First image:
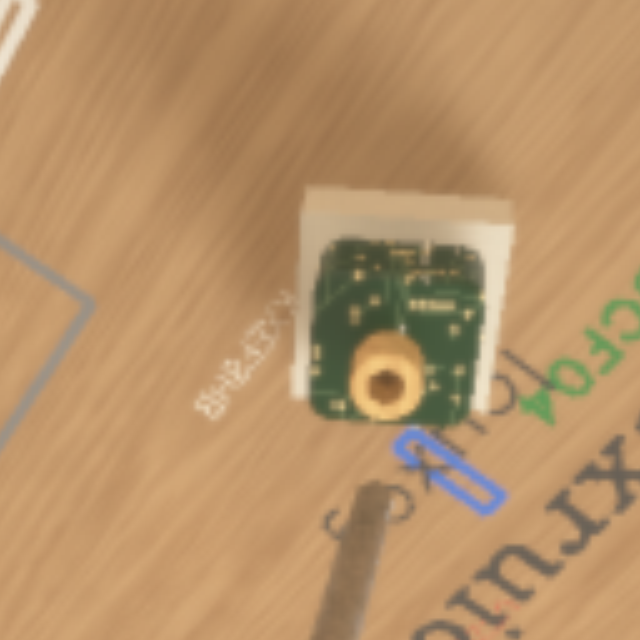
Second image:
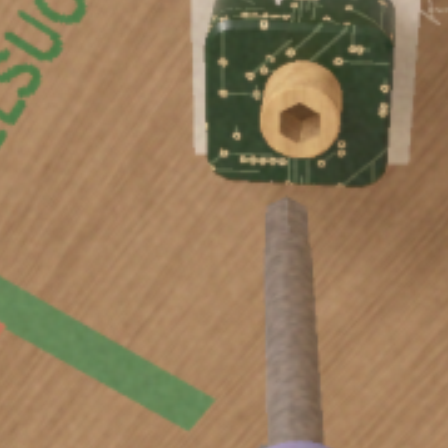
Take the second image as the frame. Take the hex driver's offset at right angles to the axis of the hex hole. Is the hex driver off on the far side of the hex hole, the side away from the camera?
No

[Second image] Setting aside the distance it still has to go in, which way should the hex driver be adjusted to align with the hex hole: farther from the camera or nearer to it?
Farther

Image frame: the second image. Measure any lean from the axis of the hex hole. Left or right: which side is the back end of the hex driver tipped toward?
Right
